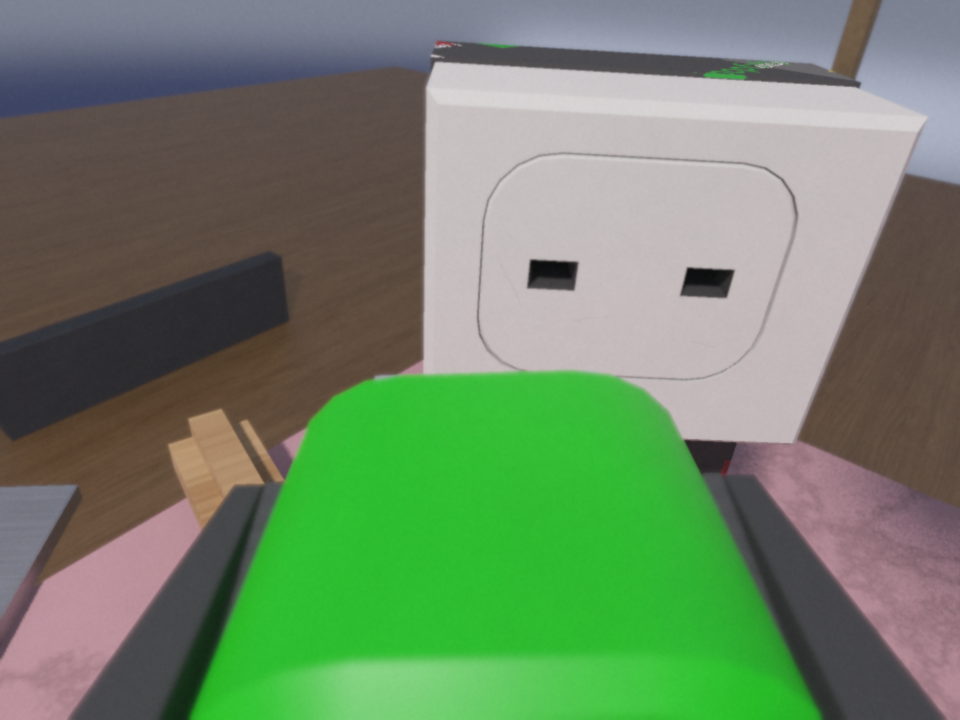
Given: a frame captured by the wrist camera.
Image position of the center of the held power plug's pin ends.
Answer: [487, 384]
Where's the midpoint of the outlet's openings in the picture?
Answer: [630, 279]
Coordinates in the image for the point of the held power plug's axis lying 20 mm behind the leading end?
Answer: [490, 482]
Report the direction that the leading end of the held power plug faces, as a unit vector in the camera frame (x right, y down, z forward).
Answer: [-0.01, -0.47, 0.88]
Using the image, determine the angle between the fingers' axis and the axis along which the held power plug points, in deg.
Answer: 10
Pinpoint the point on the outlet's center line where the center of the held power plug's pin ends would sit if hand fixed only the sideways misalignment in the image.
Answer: [652, 331]
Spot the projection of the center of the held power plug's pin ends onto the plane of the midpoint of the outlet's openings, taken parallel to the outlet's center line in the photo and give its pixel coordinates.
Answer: [486, 327]
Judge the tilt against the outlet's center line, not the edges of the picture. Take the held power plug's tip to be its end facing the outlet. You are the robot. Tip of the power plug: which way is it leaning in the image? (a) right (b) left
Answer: b
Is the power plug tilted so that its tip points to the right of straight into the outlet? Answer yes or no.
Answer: no
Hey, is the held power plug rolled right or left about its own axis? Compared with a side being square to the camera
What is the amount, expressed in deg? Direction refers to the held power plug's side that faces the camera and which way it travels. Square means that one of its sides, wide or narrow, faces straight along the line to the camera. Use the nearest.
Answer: 1 degree right
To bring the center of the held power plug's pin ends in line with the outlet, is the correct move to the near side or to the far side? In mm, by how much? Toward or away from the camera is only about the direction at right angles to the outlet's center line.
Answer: 2.9 mm to the near side
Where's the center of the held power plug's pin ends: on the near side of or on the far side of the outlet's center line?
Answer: Far side
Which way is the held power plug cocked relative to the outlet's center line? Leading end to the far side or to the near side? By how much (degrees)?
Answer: 5 degrees to the far side
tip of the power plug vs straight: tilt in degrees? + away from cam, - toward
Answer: +5°
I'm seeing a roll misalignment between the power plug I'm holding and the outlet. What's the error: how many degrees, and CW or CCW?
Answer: 5° CCW
